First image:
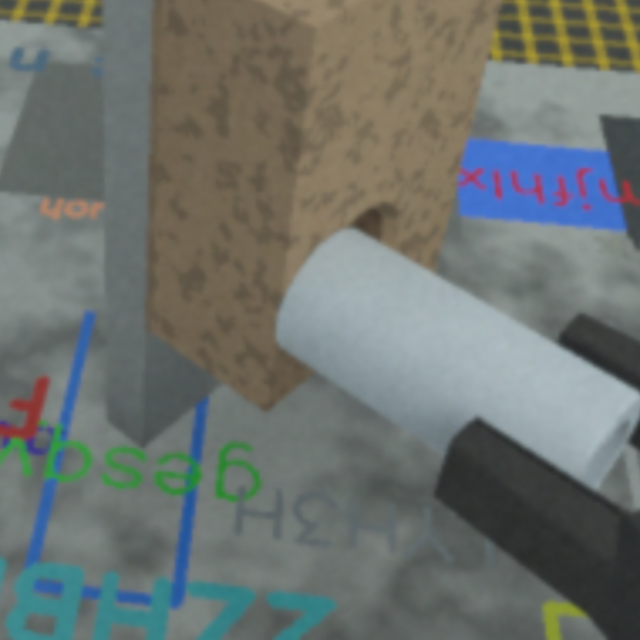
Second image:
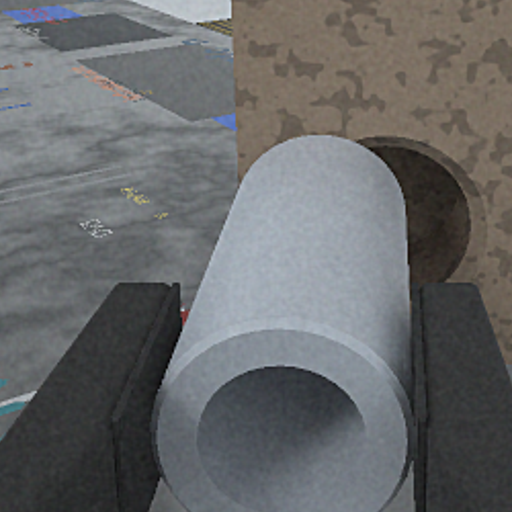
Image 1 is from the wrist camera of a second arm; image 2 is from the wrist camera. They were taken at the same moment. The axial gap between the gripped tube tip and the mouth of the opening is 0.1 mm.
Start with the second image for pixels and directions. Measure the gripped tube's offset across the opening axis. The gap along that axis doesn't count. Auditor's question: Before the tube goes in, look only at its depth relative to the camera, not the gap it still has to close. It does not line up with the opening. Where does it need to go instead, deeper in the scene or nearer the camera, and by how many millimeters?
Deeper in the scene, 1.6 mm
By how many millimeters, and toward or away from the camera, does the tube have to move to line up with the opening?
1.6 mm away from the camera.
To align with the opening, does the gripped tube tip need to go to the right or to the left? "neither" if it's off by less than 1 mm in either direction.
Right
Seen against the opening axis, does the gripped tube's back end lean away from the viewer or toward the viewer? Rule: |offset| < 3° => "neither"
neither
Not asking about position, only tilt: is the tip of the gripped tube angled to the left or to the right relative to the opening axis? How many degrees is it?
0°
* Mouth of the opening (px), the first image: (350, 274)
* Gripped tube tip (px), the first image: (321, 289)
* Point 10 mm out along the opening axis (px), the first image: (400, 304)
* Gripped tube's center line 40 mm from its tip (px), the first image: (542, 427)
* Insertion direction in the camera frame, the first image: [-0.71, -0.48, 0.51]
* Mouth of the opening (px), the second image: (385, 232)
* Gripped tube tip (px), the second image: (320, 216)
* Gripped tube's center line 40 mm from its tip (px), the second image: (292, 382)
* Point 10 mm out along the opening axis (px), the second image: (385, 265)
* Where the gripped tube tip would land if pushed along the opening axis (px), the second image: (320, 215)
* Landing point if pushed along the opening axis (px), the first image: (320, 289)
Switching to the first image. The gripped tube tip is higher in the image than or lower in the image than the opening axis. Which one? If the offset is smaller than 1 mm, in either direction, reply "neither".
Lower
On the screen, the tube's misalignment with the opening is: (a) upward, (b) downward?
(b) downward
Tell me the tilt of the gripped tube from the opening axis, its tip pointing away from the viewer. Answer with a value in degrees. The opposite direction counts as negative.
0
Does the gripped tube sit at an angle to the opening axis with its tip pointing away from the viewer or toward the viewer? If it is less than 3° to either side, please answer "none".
none
